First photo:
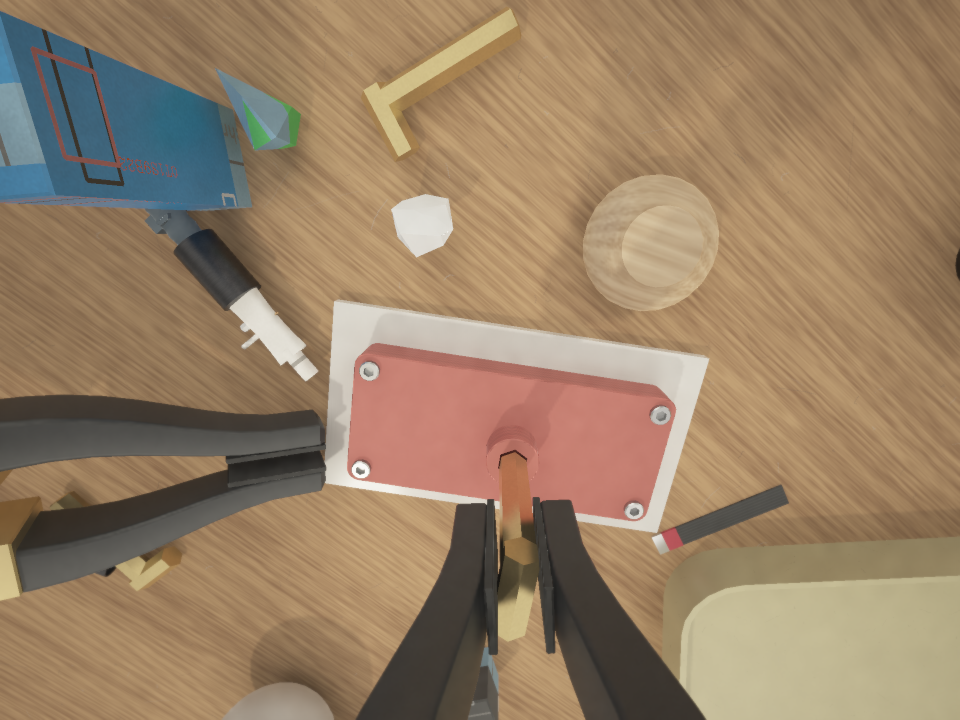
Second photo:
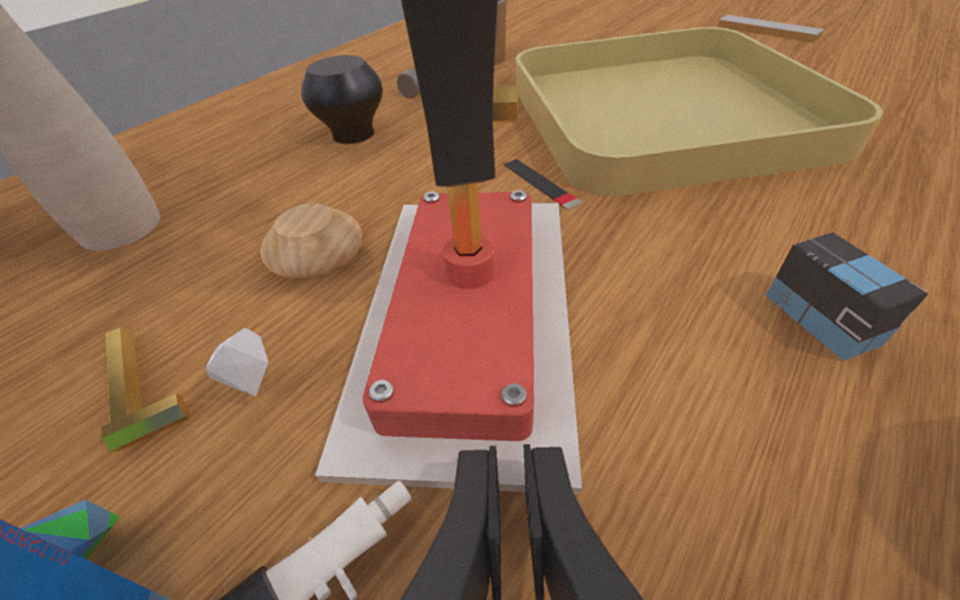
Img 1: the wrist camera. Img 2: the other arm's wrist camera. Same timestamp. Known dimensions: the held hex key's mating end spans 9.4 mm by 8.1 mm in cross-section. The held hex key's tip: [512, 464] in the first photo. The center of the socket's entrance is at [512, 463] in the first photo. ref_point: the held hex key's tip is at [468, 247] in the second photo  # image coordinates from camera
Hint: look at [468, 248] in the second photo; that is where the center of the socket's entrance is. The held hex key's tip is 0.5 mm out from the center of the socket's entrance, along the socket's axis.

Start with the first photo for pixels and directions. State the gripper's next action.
It's lined up and straight, so slide it straight in.
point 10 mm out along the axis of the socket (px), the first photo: [513, 479]
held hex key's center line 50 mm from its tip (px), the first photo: [519, 577]
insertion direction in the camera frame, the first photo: [0.04, -0.28, 0.96]
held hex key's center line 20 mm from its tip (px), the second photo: [463, 195]
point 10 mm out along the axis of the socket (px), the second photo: [465, 223]
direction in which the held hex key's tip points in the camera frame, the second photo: [0.06, 0.70, 0.71]
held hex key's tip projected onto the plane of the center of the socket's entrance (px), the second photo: [468, 248]
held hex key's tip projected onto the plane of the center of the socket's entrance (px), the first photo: [512, 463]
